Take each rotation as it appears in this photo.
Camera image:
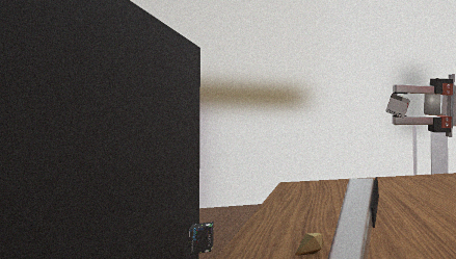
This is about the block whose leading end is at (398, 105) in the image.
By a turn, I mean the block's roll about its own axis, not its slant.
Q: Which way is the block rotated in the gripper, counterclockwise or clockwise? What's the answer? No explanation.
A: Clockwise
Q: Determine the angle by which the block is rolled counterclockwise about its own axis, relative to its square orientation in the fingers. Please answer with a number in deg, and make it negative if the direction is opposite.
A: -18
